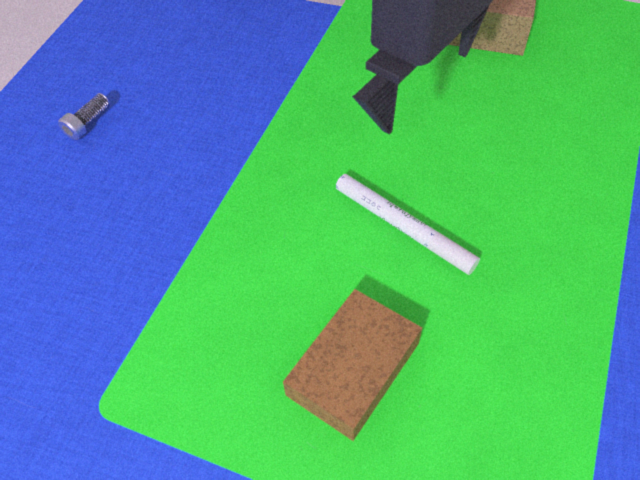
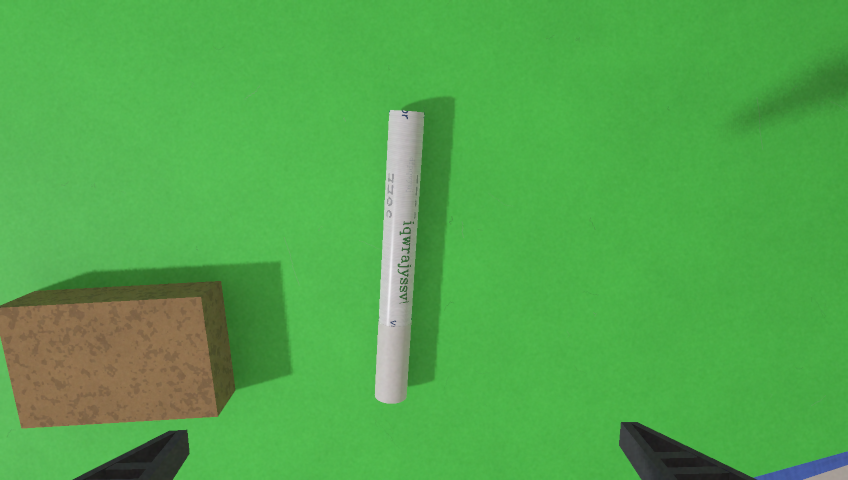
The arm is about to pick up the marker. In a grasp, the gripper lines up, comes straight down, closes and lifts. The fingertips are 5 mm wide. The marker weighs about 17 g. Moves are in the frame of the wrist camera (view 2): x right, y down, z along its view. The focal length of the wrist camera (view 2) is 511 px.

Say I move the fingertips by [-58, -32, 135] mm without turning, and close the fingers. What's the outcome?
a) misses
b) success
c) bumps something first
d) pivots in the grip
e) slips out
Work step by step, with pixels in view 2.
Open fingertips: [197, 259] and [388, 258]
Their height above the table: 9 mm
Way in: a finger hits the marker at [395, 267].
Answer: c
